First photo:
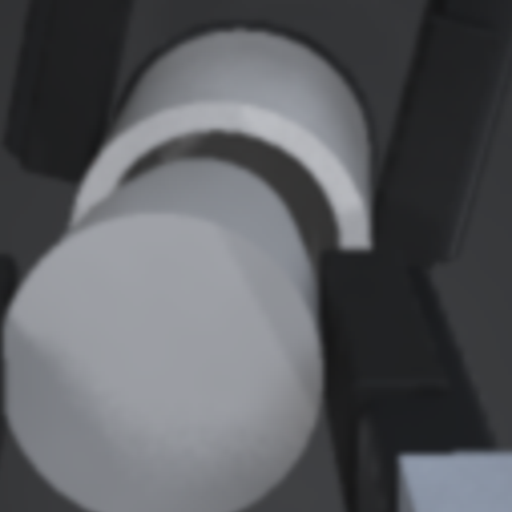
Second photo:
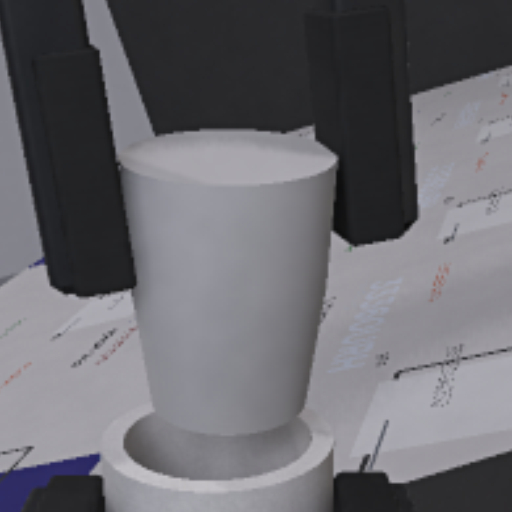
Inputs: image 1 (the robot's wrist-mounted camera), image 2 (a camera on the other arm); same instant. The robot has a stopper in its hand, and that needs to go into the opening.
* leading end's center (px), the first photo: (199, 258)
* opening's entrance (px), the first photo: (219, 247)
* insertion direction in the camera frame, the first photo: [0.06, -0.18, 0.98]
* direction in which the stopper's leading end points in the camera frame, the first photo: [0.06, -0.11, 0.99]
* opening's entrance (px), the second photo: (217, 436)
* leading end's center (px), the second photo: (228, 397)
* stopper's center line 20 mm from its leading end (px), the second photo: (228, 283)
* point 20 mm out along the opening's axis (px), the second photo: (214, 323)
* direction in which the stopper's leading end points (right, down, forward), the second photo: [-0.01, 0.92, 0.39]
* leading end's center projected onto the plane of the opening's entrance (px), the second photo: (229, 438)
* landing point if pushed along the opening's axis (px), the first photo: (205, 238)
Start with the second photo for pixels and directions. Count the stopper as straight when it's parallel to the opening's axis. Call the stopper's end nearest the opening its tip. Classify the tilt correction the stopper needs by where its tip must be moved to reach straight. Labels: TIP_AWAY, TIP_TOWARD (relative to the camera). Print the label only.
TIP_TOWARD
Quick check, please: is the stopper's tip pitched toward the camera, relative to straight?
No
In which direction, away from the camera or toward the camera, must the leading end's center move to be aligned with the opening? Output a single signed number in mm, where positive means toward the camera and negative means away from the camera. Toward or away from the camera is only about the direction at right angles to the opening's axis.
-0.8
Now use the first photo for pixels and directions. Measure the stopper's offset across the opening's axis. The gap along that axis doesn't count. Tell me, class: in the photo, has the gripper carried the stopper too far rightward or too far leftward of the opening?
It has carried it too far leftward.
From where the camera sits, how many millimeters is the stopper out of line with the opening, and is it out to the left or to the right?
2.0 mm, to the left
